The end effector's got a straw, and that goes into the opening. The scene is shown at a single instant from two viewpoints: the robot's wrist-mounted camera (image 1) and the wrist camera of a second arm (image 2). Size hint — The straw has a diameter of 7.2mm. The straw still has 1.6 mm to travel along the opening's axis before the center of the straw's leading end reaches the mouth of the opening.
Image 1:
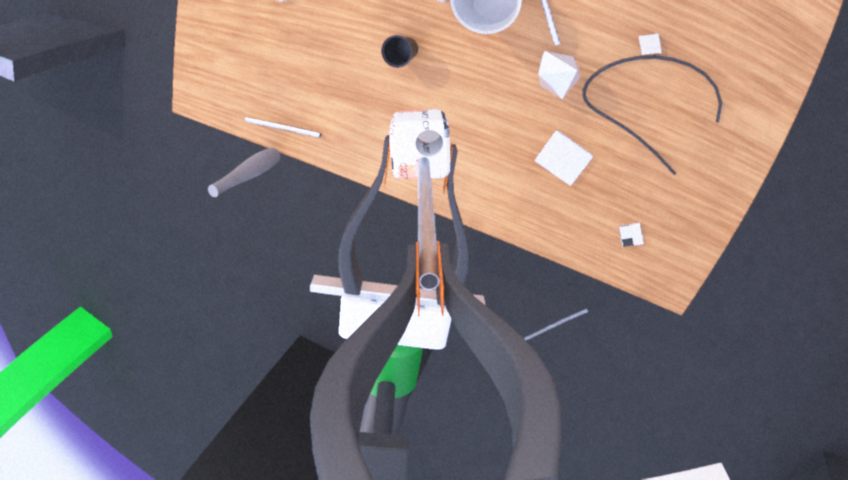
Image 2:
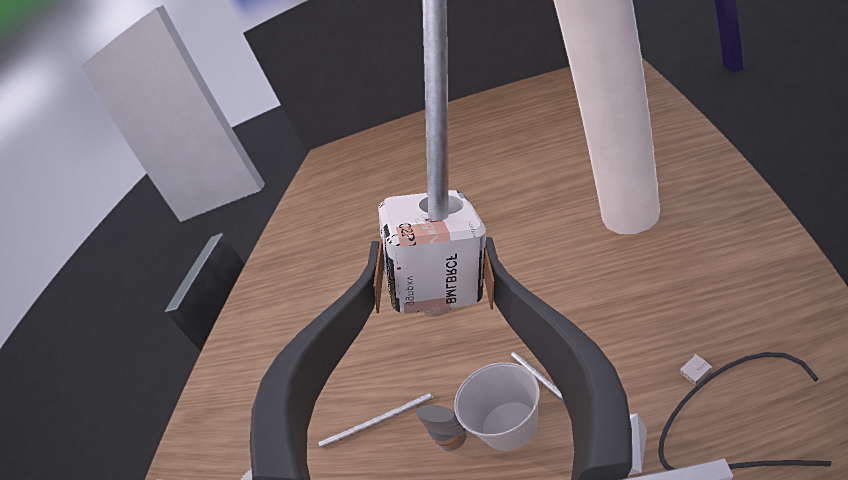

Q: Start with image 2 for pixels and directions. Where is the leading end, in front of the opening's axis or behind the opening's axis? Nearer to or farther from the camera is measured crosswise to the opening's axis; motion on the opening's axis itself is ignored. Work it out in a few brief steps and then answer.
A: Image 2: leading end at (438, 215), opening at (441, 204)
Image 1: leading end at (423, 162), opening at (429, 143)
Let g be the gap along the axis, d the offset away from image 2's camera, and s the offset to the right in image 2
s ≈ -1.1 mm
In image 2 it looks -4.0 mm out along the axis: 0.89 g + 0.45 d = -4.0
In image 1 it looks 11.2 mm out along the axis: 0.29 g - 0.92 d + 0.26 s = 11.2
Solving: g = 1.6 mm, d = -12.0 mm
Answer: In front
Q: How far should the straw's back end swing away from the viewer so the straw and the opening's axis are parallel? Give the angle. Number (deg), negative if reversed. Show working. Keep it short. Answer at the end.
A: If it were straight, the straw would be seen about 62° from end-on
It's seen about 62° from end-on
Its back end leans 62 - 62 = 0°
Answer: 0
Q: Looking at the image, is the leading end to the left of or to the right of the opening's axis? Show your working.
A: Leading end at (438, 215), opening at (441, 204)
Gap along the axis ≈ 1.6 mm
Pushed straight in, it lands at (438, 219)
Its miss has a component of 2.9 px to the left
Scale that way ≈ 2.74 px/mm
Offset = 2.9 / 2.74 = 1.1 mm
Answer: Left
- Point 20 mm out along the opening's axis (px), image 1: (430, 153)
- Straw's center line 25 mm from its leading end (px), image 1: (424, 177)
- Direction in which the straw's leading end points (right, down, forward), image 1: [-0.01, -0.48, 0.88]
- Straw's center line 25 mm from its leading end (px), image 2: (437, 149)
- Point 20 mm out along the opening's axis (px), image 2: (440, 154)
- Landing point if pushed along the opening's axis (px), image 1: (423, 161)
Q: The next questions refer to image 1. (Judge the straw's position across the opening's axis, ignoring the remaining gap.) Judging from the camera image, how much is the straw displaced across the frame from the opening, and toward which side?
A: 4.0 mm toward the left
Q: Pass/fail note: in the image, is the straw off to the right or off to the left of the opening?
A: Off to the left
